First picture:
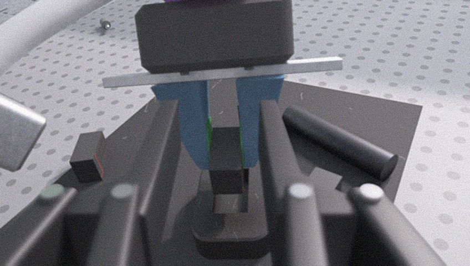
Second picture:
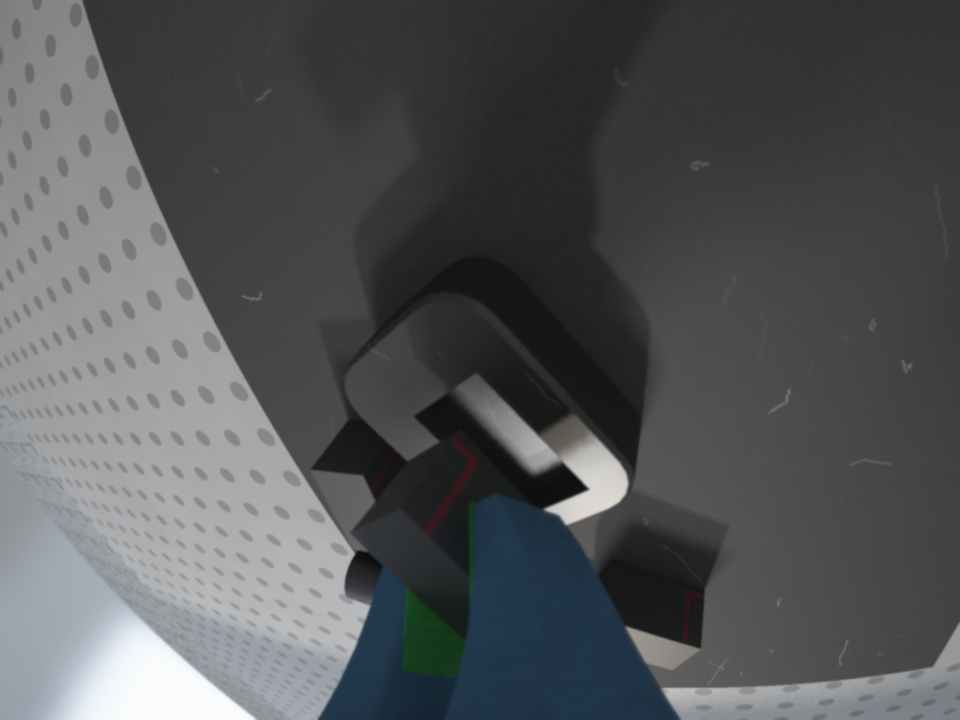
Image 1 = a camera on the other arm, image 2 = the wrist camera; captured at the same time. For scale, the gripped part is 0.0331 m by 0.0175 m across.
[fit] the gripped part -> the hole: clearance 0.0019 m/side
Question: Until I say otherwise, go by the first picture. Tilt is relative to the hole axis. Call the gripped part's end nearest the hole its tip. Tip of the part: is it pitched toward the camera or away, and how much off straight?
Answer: Away, 6°
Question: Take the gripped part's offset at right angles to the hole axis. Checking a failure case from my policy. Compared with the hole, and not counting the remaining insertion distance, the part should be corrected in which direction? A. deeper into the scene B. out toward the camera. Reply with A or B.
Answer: B
